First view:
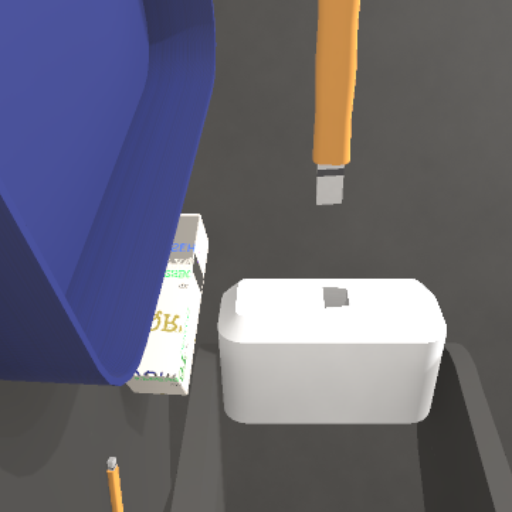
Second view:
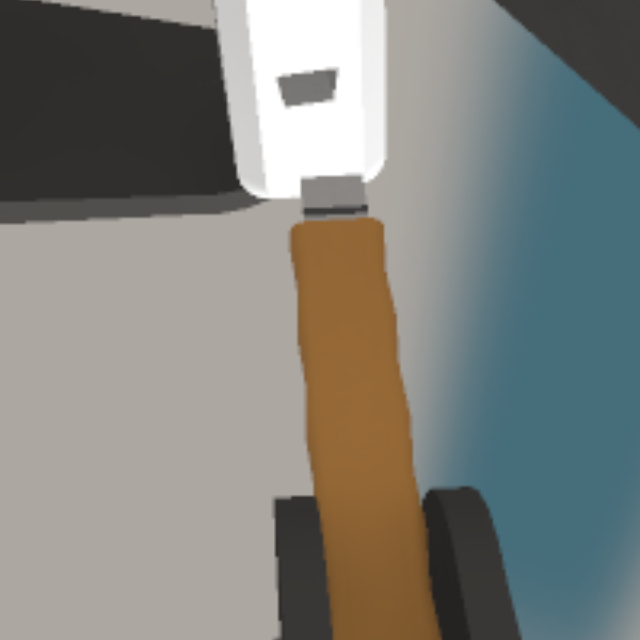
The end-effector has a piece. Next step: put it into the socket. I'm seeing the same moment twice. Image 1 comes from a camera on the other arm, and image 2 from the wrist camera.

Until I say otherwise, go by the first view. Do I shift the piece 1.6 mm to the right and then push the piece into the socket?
Not yet. Swing the piece's rear end 4° away from the viewer, pivoting on its leading end. Roll it 3° anticlockwise, as seen from its rear end. Then make that move, and guide it straight in.
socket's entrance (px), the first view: (335,296)
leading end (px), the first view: (328,195)
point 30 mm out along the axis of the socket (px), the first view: (354,33)
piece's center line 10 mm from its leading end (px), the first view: (333,105)
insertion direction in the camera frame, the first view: [0.00, 0.80, 0.60]
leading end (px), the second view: (331,189)
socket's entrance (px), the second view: (308,88)
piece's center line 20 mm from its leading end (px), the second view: (354,399)
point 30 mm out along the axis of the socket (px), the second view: (367,372)
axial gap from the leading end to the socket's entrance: 13.6 mm
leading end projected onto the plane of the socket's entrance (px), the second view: (306,72)
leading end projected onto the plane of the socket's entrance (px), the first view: (323,296)

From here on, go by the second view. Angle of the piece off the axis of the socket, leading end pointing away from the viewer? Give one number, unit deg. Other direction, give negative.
1
